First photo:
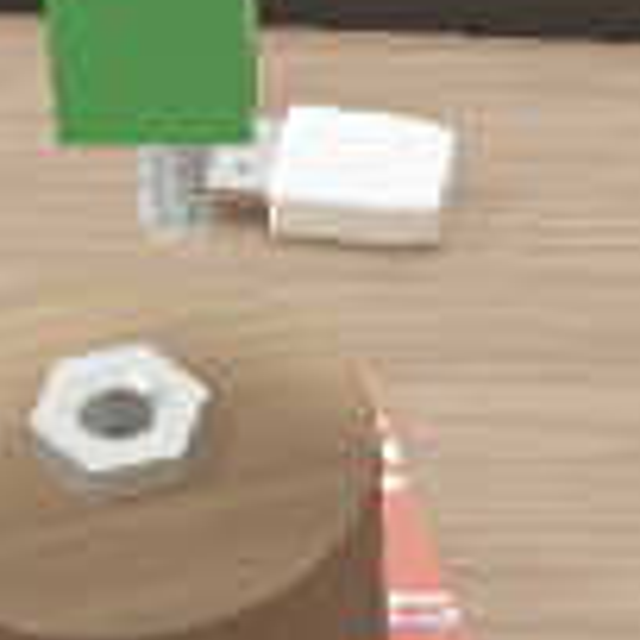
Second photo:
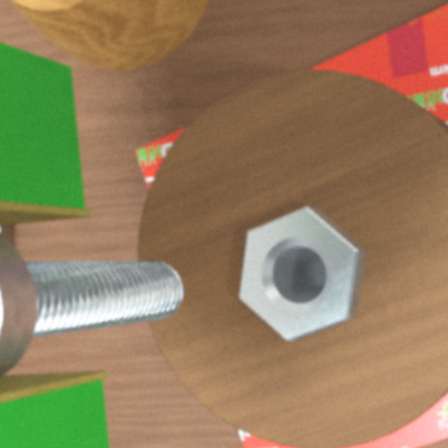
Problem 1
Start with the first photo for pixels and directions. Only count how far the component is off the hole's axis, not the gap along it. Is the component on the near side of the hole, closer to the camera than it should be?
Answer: Yes
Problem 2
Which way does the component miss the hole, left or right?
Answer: right
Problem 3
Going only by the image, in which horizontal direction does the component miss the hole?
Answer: Rightward
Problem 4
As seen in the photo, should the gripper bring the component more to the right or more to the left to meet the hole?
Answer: It should bring it more to the left.
